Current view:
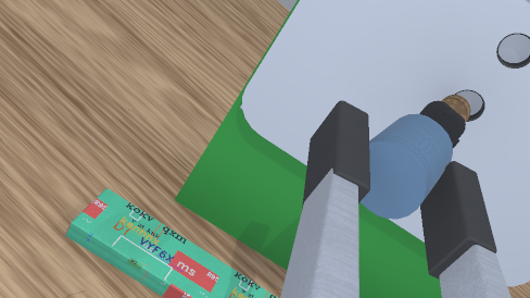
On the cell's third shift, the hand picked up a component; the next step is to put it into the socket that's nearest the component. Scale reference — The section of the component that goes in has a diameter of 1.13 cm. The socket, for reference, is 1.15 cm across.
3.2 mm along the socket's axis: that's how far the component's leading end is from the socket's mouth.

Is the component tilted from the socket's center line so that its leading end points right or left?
right
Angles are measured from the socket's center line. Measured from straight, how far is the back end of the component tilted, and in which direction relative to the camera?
14°, toward the camera
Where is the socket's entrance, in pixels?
(466, 106)
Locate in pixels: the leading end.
(455, 109)
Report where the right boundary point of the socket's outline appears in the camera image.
(483, 105)
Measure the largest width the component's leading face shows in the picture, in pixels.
30 px
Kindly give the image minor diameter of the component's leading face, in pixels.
29 px
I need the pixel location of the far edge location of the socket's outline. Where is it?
(467, 120)
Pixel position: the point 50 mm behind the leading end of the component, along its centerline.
(418, 147)
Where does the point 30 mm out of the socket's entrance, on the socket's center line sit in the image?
(468, 146)
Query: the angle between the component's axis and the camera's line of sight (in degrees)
17 degrees
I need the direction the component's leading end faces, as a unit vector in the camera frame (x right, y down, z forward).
[0.39, -0.23, 0.89]
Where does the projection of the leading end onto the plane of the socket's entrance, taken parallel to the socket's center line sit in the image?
(455, 106)
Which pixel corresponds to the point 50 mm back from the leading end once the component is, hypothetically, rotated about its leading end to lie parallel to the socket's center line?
(455, 186)
